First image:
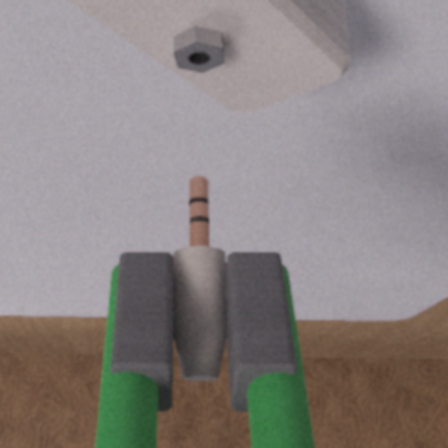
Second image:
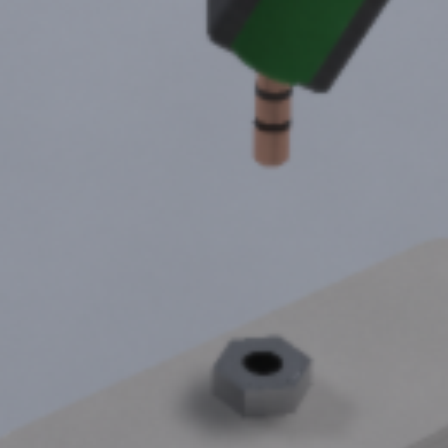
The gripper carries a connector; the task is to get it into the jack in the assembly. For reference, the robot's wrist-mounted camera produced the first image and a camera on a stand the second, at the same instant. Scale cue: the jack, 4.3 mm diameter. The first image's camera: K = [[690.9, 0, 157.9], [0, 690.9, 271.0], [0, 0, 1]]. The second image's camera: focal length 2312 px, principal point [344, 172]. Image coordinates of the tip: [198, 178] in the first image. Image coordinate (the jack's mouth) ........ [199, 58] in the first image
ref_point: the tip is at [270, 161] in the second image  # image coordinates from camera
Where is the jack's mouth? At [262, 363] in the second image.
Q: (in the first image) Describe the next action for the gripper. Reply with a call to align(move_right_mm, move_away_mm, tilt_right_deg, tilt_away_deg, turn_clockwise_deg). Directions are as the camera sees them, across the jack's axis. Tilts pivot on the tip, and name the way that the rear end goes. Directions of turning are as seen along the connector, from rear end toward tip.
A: align(0.3, 0.0, 0, 0, 0)
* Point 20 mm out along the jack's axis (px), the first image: [200, 156]
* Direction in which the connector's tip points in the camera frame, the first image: [0.01, -0.96, 0.28]
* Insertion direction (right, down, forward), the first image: [0.01, -0.96, 0.28]
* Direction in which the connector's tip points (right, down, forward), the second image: [-0.05, 0.85, 0.52]
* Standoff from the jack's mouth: 24.2 mm
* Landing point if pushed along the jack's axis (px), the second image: [262, 361]
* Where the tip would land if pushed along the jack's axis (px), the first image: [197, 58]
